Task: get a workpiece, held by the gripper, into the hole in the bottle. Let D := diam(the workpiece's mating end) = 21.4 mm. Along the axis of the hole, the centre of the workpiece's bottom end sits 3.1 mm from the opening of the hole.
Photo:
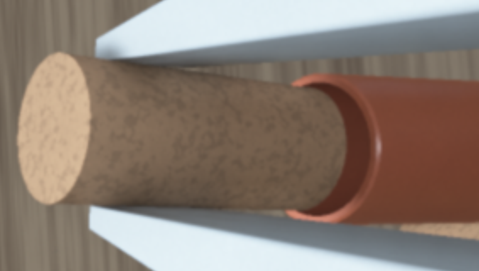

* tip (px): [299, 149]
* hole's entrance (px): [314, 149]
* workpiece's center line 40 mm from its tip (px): [76, 130]
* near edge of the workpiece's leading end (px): [345, 149]
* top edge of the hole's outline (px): [316, 82]
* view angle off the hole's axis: 45 degrees
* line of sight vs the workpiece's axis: 50 degrees
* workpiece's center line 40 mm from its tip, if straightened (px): [86, 145]
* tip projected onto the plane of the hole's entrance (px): [314, 149]
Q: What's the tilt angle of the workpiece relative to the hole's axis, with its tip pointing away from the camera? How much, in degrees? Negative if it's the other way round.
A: -4
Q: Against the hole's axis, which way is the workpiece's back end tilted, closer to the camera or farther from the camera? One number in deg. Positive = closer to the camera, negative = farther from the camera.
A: -4
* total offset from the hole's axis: 0.0 mm
